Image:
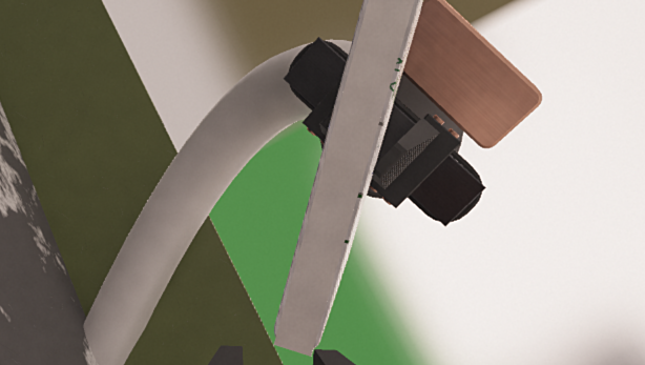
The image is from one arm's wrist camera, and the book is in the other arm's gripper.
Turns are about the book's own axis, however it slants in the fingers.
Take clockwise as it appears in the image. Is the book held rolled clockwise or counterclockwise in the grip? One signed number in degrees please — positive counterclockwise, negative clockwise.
27.6
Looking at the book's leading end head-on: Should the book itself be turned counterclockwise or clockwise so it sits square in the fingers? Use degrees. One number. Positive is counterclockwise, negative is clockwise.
-27.6
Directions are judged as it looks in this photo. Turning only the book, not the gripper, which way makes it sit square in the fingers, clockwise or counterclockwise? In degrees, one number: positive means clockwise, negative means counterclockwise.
27.6
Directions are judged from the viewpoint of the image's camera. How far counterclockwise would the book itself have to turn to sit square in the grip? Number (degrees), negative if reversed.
-27.6
